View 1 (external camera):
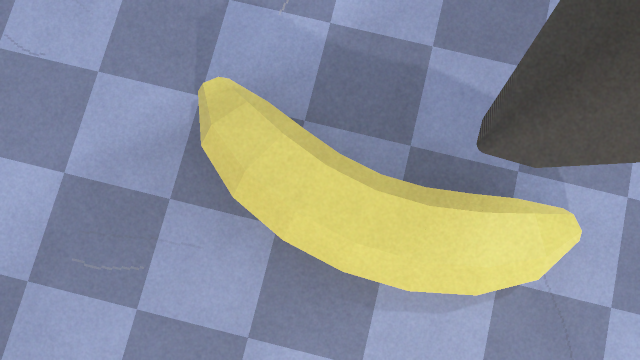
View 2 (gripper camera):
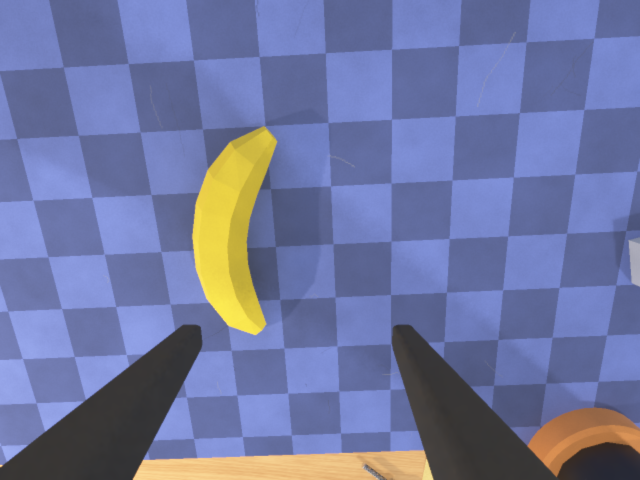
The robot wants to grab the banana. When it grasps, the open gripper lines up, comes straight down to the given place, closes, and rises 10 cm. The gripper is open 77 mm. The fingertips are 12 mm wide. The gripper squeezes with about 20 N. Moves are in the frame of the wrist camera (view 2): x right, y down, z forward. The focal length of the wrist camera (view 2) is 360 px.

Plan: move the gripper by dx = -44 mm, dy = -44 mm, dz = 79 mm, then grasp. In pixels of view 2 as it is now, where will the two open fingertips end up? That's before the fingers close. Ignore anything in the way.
(172, 232) and (296, 231)

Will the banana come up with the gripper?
Yes
